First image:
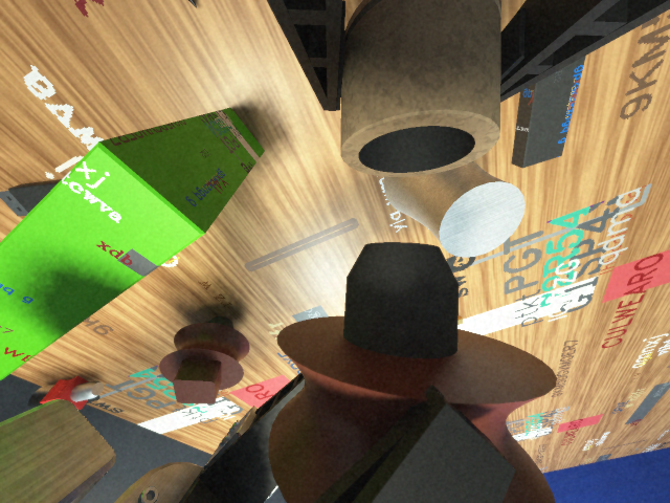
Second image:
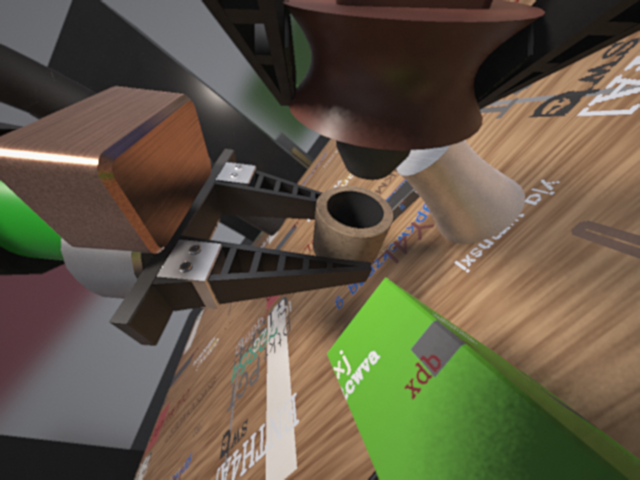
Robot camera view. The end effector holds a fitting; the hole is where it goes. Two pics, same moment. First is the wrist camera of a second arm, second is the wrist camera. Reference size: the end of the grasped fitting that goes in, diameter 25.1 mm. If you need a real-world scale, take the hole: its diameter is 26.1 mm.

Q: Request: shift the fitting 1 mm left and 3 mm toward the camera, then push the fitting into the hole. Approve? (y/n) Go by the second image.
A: No. That move goes the wrong way. Swing the fitting's back end 3° right and 4° away from the camera, pivoting on its tip. Shift the fitting 1 mm left and 3 mm away from the camera. Then guide it straight in.
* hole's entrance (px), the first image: [412, 154]
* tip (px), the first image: [400, 247]
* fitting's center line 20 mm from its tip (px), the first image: [397, 332]
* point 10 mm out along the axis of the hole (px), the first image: [412, 196]
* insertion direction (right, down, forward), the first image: [0.01, -1.00, 0.01]
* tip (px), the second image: [368, 166]
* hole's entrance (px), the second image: [355, 208]
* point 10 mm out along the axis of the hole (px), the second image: [360, 189]
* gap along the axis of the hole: 22 mm
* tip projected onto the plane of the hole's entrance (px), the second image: [355, 211]
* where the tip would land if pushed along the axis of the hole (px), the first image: [401, 154]
